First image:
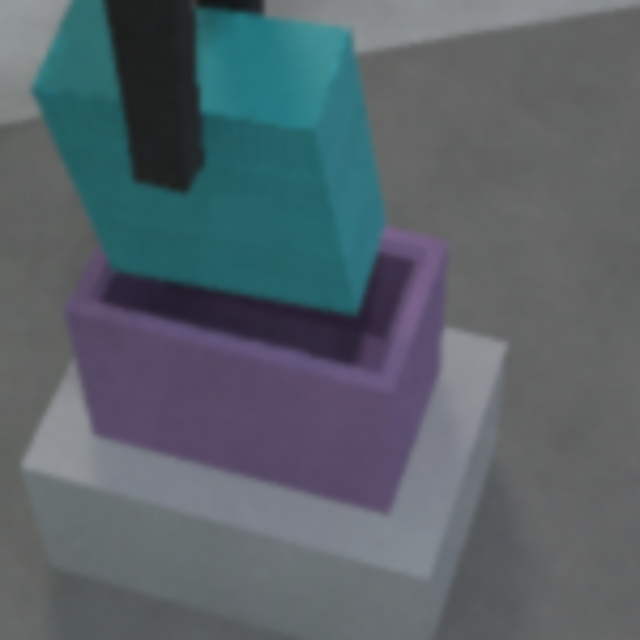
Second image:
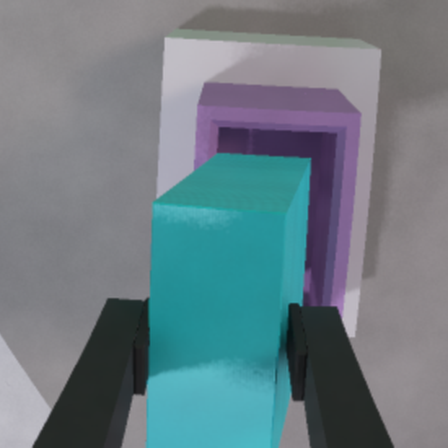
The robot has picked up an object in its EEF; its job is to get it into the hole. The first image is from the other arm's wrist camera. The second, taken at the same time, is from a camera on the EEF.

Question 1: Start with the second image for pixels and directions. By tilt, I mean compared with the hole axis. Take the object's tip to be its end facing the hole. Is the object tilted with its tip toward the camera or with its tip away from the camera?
It's tilted 5° with its tip away from the camera.
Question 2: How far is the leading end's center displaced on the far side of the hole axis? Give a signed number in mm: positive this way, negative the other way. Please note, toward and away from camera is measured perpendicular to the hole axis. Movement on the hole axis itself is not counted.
-0.7
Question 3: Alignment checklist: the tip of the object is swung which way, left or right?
right
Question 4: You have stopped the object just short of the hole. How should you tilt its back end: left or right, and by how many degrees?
Right, 8°
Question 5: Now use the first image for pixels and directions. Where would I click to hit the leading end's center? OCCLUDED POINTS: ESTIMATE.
(248,246)
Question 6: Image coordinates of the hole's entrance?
(257,274)
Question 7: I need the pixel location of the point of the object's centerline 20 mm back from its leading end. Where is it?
(230,189)
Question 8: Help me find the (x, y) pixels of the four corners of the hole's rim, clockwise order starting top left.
(151,192), (416,254), (373,364), (98,295)
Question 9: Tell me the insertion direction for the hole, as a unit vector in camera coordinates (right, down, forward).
[0.03, 0.54, 0.84]
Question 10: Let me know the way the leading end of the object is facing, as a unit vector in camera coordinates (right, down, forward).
[0.14, 0.42, 0.90]
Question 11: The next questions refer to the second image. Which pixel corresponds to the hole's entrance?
(270,244)
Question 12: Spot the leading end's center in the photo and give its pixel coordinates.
(259,259)
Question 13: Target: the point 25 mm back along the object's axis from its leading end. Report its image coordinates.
(243,291)
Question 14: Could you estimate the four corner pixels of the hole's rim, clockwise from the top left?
(218,128), (338,134), (318,348), (205,344)
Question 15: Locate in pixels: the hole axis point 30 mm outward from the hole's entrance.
(276,287)
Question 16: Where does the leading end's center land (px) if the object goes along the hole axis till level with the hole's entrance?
(257,243)
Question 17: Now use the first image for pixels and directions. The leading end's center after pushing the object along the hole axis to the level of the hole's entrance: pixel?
(251,286)
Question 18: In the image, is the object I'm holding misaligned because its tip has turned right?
Yes
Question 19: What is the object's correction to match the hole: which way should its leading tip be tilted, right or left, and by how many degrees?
Left, 7 degrees
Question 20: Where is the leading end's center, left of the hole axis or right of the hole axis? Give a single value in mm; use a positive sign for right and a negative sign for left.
-1.4
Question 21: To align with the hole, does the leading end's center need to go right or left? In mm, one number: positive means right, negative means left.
1.4
